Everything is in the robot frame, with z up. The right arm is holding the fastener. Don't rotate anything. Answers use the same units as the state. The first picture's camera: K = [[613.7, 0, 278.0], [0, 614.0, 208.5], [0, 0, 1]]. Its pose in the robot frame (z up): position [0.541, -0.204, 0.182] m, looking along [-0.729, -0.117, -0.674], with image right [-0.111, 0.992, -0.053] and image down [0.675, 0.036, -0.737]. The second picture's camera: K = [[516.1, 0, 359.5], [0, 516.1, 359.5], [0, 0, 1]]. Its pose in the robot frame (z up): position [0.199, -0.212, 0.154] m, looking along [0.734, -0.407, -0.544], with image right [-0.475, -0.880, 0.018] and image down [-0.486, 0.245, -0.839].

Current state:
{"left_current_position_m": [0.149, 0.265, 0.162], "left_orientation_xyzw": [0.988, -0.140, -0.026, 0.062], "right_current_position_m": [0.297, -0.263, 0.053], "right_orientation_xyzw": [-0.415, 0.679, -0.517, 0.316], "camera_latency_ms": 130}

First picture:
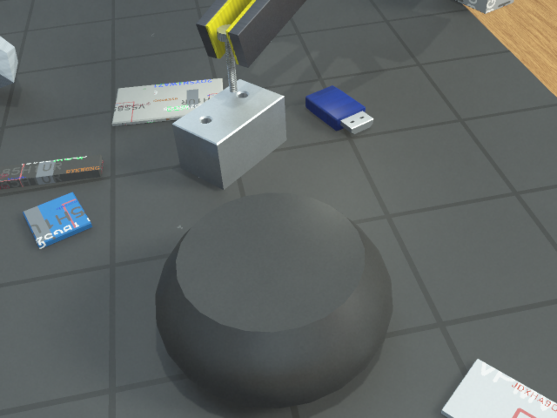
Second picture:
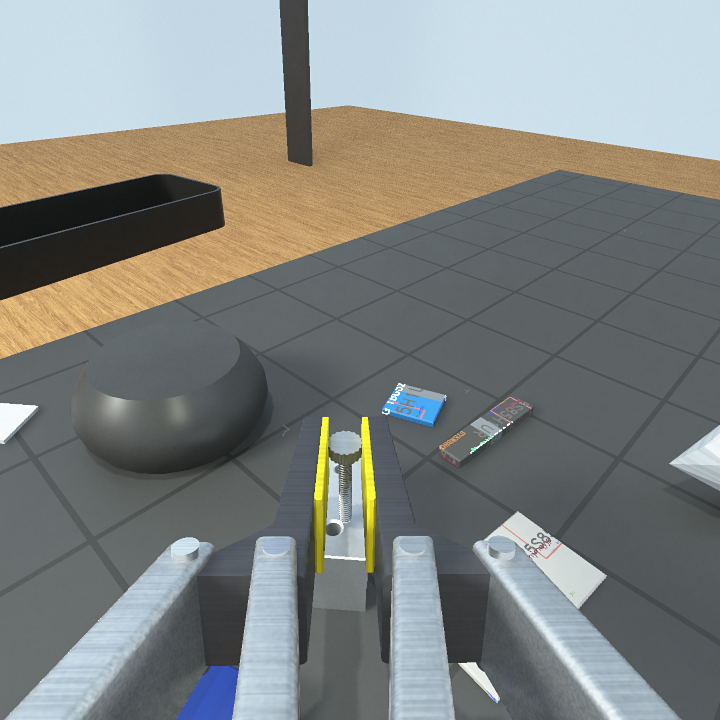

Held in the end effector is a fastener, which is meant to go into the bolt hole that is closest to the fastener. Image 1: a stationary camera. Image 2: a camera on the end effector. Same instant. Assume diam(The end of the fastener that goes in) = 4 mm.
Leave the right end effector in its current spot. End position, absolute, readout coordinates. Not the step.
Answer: [0.297, -0.263, 0.053]
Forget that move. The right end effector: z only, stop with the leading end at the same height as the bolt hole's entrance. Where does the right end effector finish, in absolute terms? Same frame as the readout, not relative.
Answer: [0.297, -0.263, 0.051]
